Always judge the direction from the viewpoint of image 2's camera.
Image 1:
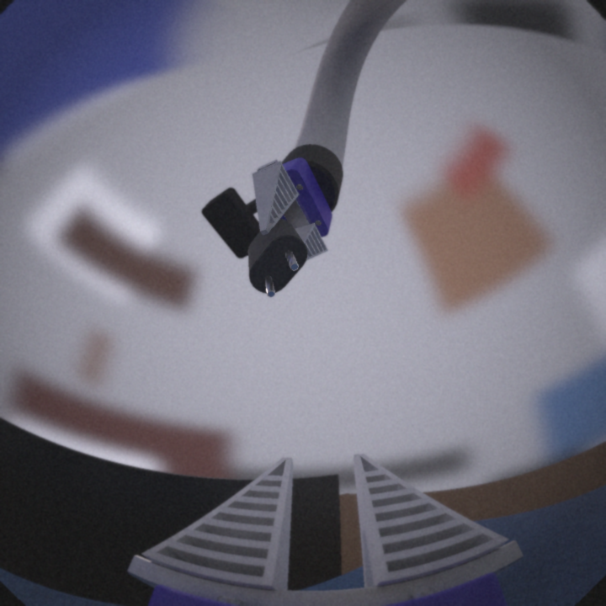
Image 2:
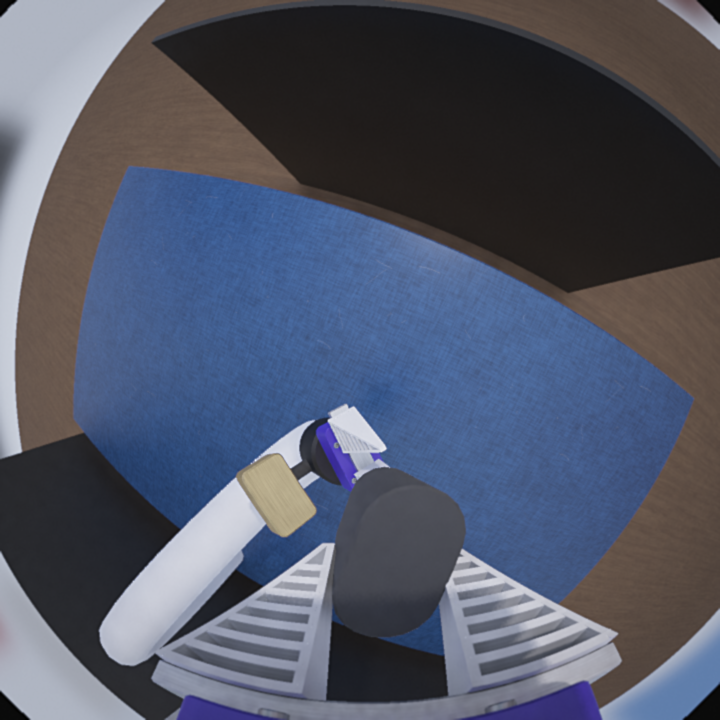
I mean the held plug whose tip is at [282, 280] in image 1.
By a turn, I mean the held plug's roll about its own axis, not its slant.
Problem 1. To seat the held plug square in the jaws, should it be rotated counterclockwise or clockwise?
counterclockwise
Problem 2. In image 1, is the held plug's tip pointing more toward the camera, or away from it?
toward
